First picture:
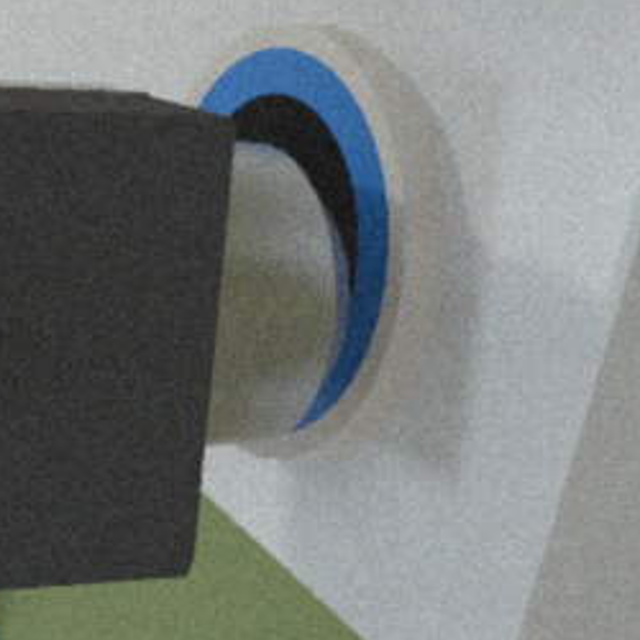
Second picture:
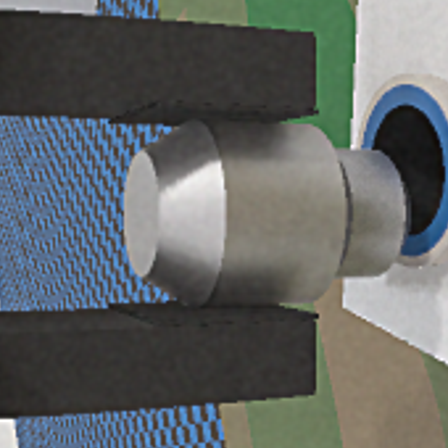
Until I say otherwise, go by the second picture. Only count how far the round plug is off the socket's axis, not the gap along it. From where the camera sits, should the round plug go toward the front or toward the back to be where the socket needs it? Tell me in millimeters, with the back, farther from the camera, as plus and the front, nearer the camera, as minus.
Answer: -2.3 mm
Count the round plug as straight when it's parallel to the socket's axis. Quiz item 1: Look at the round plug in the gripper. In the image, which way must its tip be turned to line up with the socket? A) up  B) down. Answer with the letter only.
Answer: A
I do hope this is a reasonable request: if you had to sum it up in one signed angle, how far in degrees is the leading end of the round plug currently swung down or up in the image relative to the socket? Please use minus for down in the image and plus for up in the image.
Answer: -3°
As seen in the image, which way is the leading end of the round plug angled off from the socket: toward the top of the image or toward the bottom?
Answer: bottom
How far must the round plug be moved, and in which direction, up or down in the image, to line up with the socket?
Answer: 6.2 mm up
